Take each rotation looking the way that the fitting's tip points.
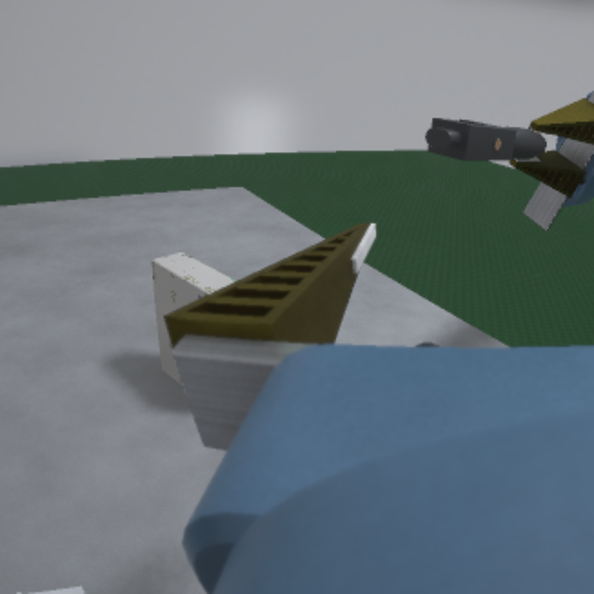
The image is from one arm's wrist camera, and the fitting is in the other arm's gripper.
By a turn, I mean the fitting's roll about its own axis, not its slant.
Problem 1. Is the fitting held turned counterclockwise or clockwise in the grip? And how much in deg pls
20.5° clockwise
